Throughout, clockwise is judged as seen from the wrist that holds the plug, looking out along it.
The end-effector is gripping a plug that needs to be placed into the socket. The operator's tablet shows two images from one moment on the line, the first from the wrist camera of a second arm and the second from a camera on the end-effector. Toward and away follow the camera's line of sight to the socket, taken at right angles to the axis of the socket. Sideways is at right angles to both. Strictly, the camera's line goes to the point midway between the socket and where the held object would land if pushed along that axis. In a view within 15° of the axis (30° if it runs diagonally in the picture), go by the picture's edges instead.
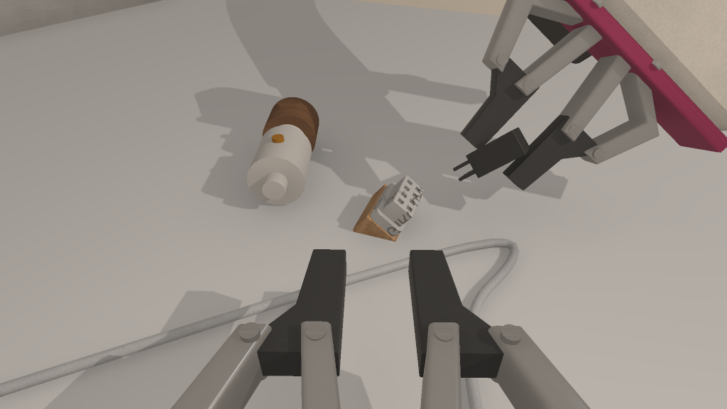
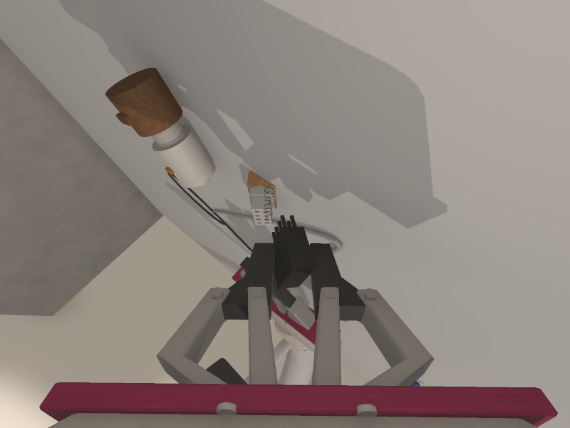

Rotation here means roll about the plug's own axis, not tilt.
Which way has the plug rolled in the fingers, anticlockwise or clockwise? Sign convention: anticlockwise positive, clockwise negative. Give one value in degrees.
-19.0
